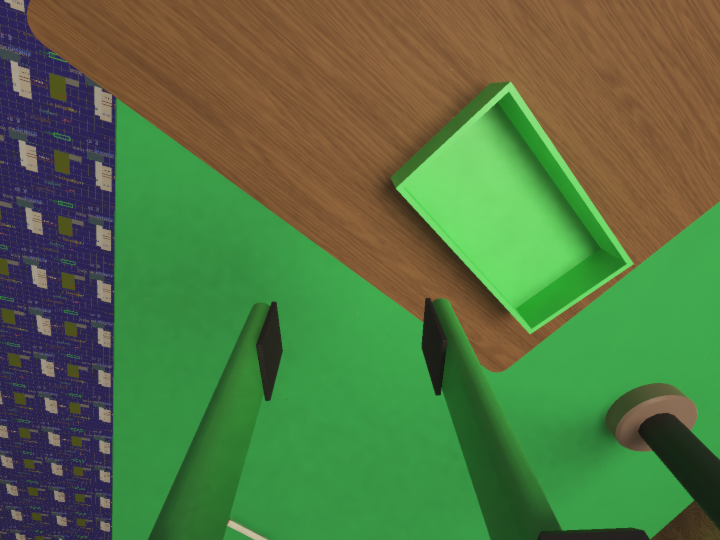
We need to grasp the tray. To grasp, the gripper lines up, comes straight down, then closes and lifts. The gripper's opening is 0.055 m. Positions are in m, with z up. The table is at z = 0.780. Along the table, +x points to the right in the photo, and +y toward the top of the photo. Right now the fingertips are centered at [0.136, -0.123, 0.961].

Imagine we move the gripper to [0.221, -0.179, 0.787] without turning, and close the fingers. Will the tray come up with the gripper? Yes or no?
No

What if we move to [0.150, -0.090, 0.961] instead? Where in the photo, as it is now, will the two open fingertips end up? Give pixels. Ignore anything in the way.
[312, 247] and [471, 244]

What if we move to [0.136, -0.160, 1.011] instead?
[264, 524] and [444, 516]

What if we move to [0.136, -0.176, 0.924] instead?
[301, 369] and [402, 366]

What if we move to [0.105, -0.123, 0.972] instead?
[185, 346] and [341, 342]

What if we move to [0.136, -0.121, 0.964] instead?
[278, 327] and [424, 323]

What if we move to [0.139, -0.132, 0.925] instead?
[299, 299] and [413, 296]

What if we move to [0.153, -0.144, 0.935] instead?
[329, 332] and [444, 329]

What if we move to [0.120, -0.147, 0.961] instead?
[245, 376] and [379, 372]
